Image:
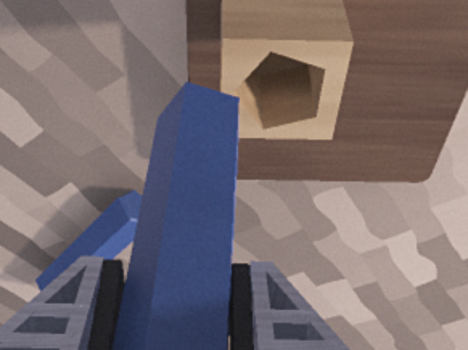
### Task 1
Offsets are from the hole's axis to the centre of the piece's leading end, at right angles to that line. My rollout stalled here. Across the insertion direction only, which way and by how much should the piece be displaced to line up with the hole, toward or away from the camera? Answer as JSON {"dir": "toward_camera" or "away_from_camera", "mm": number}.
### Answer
{"dir": "away_from_camera", "mm": 2.9}
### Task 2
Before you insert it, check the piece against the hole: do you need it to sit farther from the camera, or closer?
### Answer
Farther
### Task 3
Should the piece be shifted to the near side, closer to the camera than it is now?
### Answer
No
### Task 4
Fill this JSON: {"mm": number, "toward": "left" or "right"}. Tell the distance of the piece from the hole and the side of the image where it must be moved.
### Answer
{"mm": 13.4, "toward": "right"}
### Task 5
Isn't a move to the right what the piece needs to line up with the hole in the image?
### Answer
Yes
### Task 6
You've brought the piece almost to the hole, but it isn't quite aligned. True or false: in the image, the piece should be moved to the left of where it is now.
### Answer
False
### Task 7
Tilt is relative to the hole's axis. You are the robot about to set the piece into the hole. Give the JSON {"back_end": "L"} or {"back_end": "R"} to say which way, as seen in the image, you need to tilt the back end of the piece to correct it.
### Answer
{"back_end": "R"}
